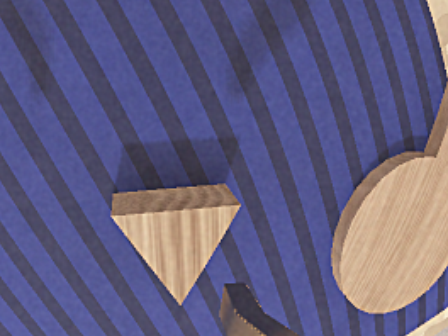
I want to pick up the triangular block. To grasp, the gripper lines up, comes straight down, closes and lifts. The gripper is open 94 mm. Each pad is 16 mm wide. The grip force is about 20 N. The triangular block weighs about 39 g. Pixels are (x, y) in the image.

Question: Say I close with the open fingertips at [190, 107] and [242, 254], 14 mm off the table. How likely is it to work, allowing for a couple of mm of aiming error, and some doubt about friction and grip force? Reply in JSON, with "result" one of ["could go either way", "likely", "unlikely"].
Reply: {"result": "could go either way"}
